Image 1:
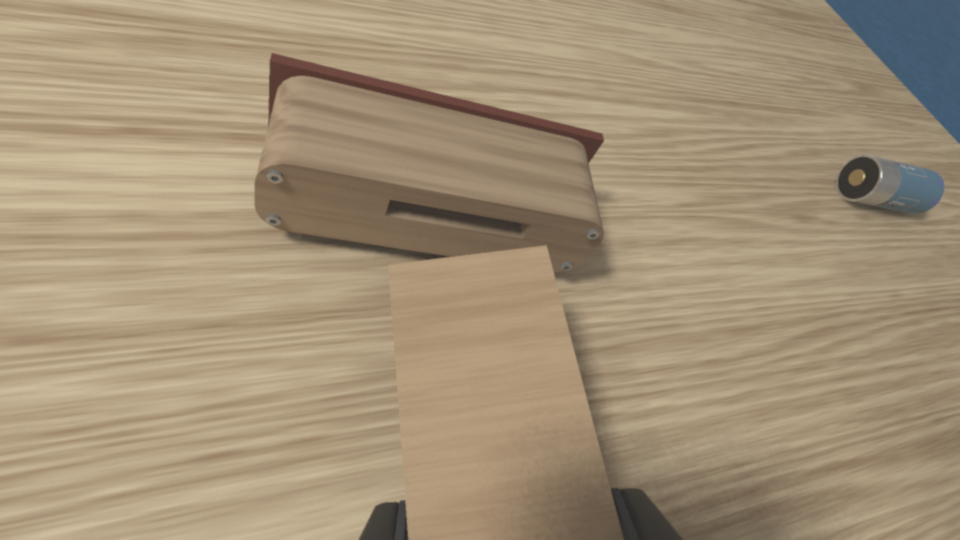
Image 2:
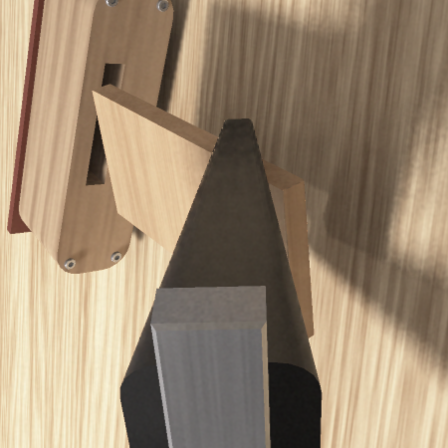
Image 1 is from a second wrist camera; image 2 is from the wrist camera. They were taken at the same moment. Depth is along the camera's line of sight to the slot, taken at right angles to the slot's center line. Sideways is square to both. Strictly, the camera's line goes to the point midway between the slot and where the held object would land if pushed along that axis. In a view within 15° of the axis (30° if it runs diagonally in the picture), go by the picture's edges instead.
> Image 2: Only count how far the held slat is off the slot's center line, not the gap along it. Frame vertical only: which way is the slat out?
Toward the bottom
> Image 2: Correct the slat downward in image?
No
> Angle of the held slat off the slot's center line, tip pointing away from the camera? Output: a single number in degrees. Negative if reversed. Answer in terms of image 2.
+4
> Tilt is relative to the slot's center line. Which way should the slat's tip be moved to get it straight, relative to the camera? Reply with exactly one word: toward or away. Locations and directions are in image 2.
toward
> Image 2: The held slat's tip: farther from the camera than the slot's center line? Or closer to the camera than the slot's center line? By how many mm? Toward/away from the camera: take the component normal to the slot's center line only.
closer, 5.4 mm
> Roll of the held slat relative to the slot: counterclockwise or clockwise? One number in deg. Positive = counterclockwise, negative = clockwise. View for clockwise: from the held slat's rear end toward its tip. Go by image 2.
+19
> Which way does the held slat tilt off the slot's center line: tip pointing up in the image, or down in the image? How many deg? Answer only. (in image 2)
down, 5°
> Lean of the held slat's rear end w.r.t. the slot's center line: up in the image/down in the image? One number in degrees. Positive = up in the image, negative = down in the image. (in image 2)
+5
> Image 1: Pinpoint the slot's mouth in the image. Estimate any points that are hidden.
(459, 220)
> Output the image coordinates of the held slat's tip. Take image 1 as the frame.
(468, 260)
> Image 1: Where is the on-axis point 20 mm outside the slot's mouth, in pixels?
(461, 273)
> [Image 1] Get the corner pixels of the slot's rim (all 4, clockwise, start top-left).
(389, 199), (531, 224), (522, 238), (385, 215)
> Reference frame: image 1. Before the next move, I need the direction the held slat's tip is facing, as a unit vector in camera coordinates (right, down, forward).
[-0.15, -0.84, 0.52]
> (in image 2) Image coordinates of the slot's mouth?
(104, 126)
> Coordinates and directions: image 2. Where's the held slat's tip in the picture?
(113, 150)
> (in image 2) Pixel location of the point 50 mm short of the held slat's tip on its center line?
(201, 206)
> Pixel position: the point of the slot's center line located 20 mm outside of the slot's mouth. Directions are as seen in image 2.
(132, 149)
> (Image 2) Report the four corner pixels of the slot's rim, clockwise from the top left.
(105, 63), (125, 64), (104, 184), (85, 185)
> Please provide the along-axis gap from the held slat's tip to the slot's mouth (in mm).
20.1 mm
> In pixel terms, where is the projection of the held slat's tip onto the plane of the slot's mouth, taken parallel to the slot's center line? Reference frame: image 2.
(86, 127)
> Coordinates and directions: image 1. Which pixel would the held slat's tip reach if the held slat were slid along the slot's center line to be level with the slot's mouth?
(465, 206)
